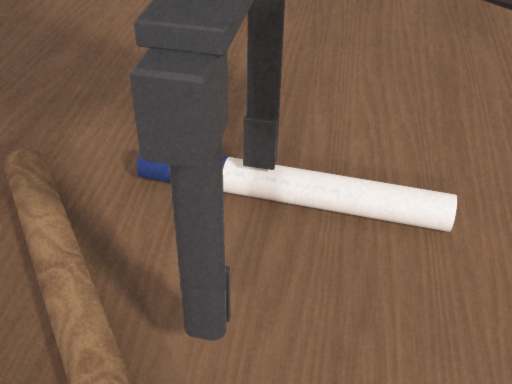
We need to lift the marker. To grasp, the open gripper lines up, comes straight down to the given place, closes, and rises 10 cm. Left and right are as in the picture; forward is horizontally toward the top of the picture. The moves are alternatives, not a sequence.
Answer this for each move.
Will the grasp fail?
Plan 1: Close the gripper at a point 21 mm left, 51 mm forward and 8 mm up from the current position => Yes
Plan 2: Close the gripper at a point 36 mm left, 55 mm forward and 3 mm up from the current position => Yes
